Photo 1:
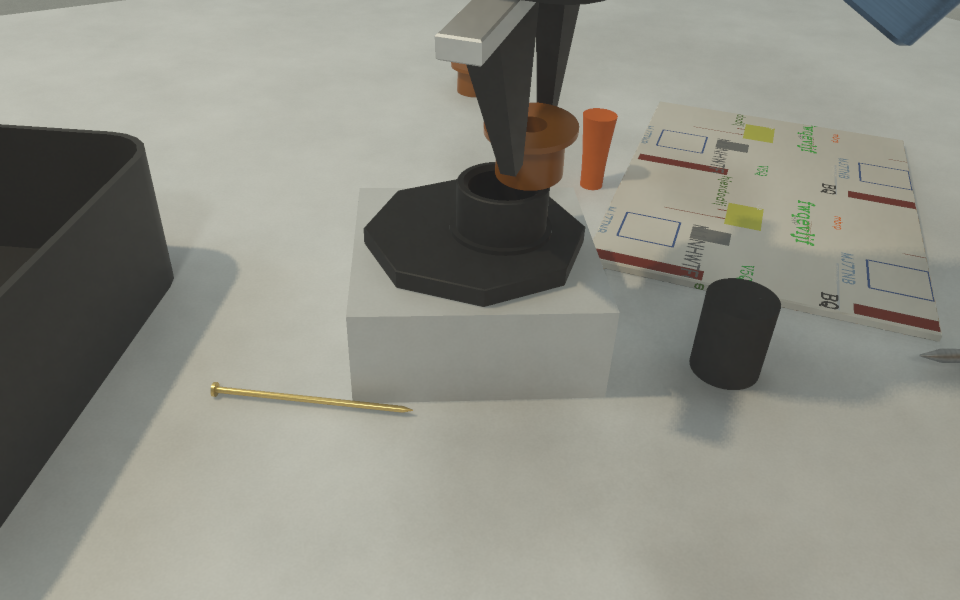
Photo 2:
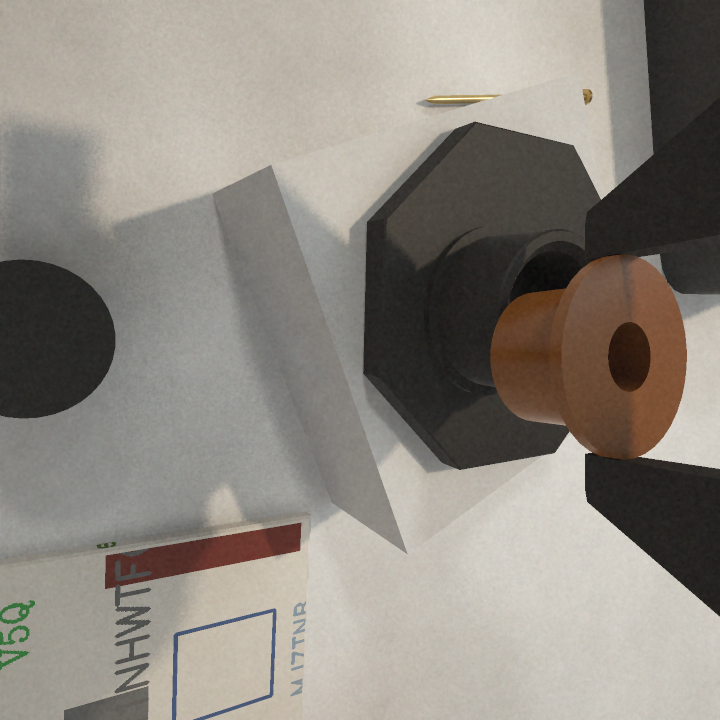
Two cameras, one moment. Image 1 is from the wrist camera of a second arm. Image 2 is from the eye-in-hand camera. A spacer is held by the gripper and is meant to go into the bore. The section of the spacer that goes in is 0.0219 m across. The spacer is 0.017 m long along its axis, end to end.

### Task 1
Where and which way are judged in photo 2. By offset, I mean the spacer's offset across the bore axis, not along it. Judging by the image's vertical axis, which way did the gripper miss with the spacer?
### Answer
Down
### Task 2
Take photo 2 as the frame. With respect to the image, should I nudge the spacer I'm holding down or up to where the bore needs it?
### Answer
up
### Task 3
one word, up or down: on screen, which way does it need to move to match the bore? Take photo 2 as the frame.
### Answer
up
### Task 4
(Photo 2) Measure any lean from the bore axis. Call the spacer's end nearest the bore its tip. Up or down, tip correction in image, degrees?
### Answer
Up 6°
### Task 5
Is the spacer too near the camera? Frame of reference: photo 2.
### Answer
Yes
